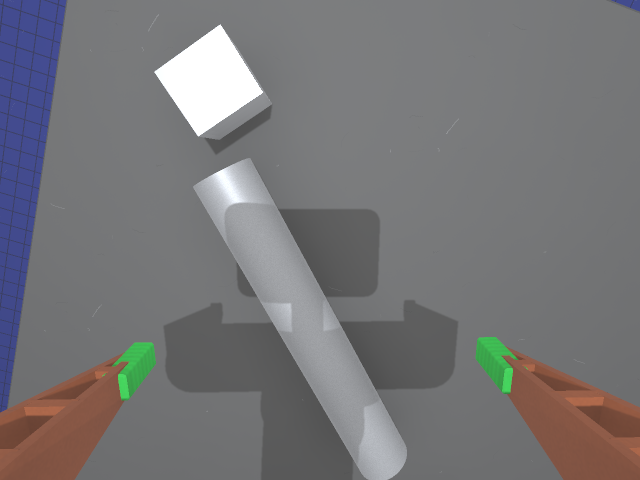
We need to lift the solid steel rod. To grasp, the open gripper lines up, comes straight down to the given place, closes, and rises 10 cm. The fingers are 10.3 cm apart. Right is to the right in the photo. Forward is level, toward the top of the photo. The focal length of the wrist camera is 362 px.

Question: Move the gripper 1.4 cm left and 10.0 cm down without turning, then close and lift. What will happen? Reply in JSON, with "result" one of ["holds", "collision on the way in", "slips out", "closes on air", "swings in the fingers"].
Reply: {"result": "swings in the fingers"}

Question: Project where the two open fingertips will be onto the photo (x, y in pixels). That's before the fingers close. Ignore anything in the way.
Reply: [204, 262] and [378, 260]

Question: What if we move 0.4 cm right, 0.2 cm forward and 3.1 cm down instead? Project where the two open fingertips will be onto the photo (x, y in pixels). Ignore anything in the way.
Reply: [199, 307] and [454, 304]

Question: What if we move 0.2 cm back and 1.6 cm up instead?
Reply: [131, 389] and [499, 383]

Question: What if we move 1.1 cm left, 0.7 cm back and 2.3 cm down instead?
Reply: [153, 338] and [420, 334]

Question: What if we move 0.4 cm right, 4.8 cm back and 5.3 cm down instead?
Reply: [218, 383] and [426, 379]

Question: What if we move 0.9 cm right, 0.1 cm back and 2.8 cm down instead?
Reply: [207, 317] and [466, 313]

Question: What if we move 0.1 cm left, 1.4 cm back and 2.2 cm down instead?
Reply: [179, 356] and [444, 351]

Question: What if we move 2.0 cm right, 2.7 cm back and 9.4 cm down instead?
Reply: [262, 310] and [436, 307]

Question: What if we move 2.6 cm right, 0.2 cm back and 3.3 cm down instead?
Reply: [254, 313] and [503, 309]
